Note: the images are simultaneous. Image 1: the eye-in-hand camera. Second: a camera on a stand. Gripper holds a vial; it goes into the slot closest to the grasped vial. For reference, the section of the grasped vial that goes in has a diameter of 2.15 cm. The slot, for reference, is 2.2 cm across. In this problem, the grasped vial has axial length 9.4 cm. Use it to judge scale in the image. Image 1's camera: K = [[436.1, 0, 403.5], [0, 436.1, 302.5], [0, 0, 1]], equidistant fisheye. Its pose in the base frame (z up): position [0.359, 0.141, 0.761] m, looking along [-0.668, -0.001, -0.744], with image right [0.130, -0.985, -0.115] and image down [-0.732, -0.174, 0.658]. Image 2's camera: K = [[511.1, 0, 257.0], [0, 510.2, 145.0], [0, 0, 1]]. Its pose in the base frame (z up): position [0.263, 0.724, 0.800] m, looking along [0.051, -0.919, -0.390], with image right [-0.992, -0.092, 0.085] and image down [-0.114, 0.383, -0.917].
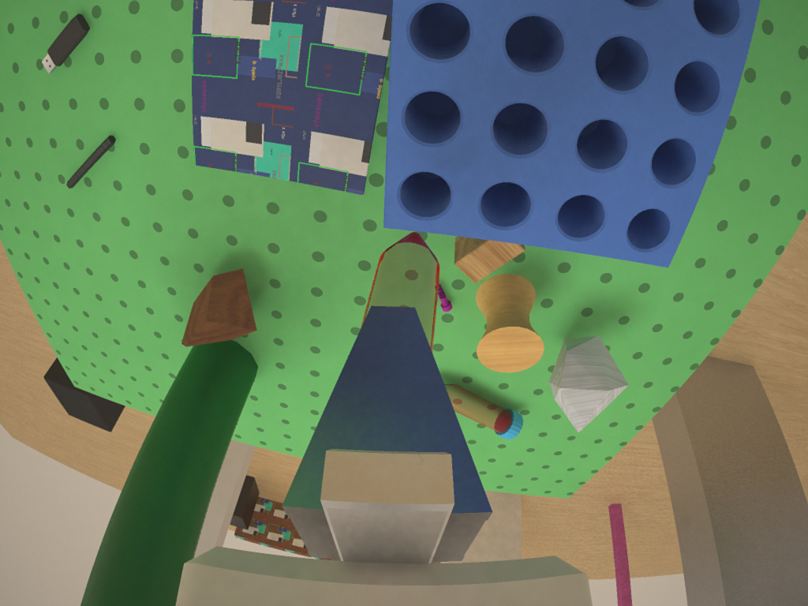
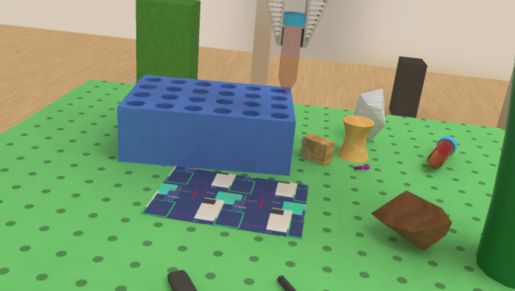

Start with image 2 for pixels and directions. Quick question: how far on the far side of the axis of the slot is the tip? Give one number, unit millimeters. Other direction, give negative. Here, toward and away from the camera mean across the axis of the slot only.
-2

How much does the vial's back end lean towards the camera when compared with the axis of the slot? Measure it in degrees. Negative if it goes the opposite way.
0
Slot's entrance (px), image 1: (425, 196)
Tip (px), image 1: (414, 238)
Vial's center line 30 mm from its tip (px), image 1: (405, 288)
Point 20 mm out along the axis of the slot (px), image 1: (421, 219)
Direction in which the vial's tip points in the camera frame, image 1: [0.12, -0.66, 0.74]
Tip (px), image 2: (285, 94)
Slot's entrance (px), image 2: (279, 115)
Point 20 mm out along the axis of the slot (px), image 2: (281, 99)
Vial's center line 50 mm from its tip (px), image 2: (290, 52)
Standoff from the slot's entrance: 27 mm
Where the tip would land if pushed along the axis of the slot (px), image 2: (283, 116)
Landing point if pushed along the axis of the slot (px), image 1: (420, 203)
